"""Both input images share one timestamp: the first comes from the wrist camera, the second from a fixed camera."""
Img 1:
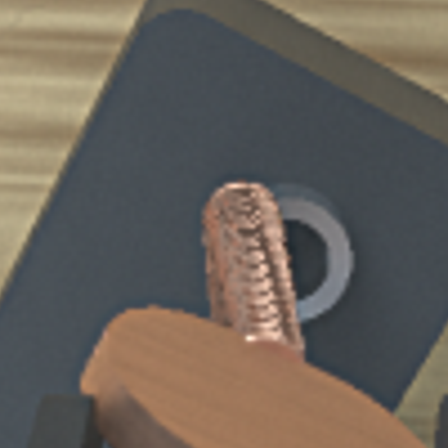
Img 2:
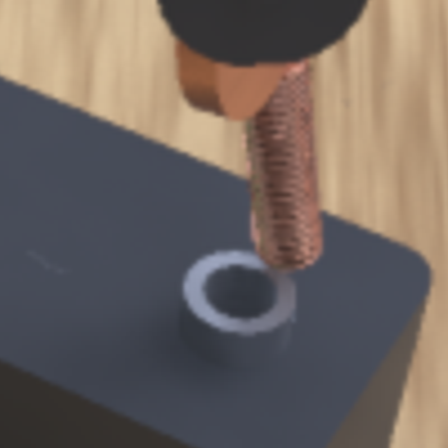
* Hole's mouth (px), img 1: [287, 261]
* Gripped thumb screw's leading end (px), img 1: [241, 216]
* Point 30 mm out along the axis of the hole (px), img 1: [292, 352]
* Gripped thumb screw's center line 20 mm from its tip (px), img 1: [253, 312]
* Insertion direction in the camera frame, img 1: [-0.01, -0.38, 0.93]
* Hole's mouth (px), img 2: [240, 291]
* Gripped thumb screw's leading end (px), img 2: [289, 247]
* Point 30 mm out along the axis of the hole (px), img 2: [275, 97]
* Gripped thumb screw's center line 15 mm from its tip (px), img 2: [281, 158]
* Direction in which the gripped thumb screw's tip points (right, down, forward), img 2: [0.15, 0.59, 0.79]
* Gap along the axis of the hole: 0.0031 m
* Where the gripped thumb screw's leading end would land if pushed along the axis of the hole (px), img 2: [285, 266]
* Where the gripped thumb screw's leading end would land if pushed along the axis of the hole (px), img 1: [242, 209]
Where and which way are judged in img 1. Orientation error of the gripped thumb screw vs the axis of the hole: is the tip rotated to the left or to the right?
Left
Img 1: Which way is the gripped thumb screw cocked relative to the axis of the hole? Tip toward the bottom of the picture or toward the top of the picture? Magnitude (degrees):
11 degrees up
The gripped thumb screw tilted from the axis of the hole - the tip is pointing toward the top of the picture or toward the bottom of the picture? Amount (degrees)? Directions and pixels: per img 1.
11 degrees up
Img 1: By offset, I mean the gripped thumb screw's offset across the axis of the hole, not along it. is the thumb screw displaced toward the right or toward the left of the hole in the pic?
toward the left
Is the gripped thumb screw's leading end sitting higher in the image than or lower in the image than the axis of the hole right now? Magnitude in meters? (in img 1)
0.0055 m higher
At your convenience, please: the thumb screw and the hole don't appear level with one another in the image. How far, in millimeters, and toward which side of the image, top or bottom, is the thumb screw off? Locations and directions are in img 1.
Toward the top, 5.5 mm
